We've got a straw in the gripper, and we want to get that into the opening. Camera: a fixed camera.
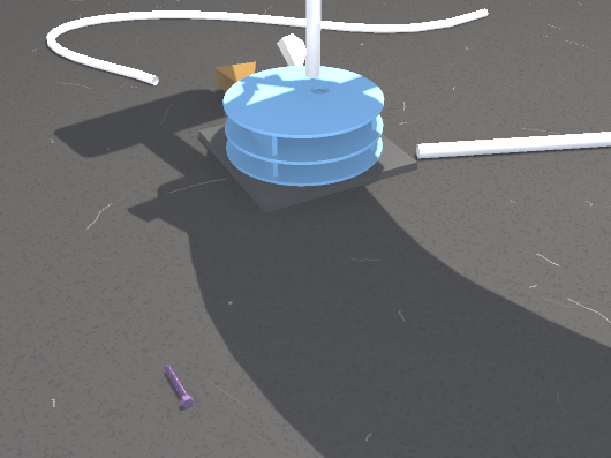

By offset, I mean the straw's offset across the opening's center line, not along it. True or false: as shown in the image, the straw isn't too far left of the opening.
False
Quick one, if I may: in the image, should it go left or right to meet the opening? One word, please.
right
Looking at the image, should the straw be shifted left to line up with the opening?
No
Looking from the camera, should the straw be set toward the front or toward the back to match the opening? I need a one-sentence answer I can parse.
It should be set toward the front.
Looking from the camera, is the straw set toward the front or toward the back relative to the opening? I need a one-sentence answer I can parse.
It is set toward the back.
